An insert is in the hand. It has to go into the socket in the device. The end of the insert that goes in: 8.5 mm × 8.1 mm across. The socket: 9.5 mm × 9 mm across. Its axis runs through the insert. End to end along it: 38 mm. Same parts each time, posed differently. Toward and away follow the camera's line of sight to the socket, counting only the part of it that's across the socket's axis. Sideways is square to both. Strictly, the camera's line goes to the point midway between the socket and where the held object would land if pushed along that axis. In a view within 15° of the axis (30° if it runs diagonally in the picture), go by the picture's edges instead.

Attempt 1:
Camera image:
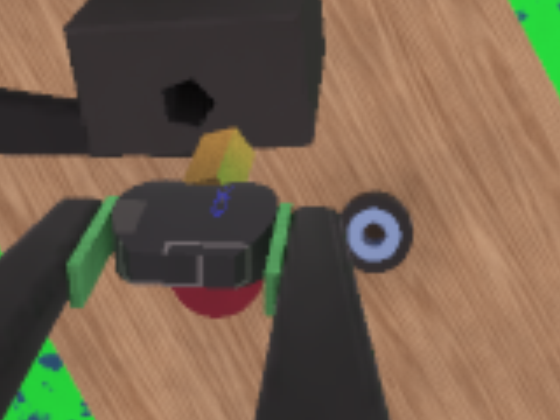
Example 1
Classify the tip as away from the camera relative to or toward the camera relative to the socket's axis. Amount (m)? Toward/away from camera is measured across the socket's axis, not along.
0.0068 m toward
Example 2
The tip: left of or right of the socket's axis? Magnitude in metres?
0.0088 m right
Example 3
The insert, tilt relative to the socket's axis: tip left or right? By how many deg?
2° right
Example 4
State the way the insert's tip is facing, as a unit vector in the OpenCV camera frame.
[0.03, -0.37, 0.93]

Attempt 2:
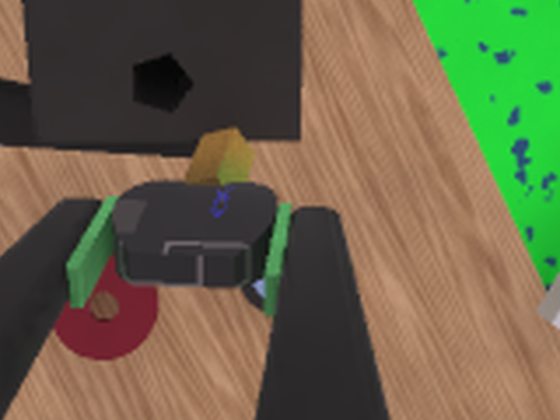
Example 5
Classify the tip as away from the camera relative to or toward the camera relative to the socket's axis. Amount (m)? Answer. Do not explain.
0.0080 m away
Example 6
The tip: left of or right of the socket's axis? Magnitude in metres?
0.0114 m right
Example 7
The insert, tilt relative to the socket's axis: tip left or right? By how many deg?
7° right
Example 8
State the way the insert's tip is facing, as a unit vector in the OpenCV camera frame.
[0.03, -0.37, 0.93]

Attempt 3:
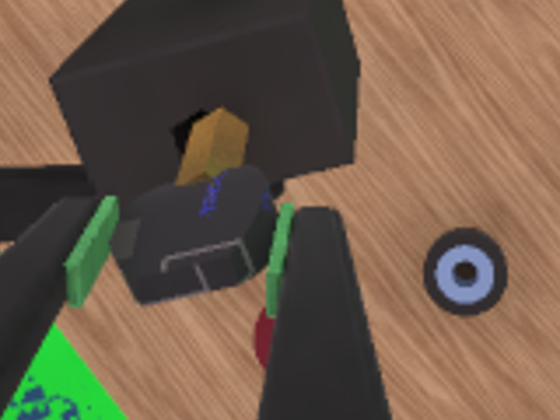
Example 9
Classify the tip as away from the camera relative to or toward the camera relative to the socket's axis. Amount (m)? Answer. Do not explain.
0.0029 m toward
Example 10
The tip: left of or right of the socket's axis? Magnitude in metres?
0.0023 m right
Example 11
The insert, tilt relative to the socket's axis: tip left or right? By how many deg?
4° left
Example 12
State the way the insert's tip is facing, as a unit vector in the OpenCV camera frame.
[0.01, -0.49, 0.87]
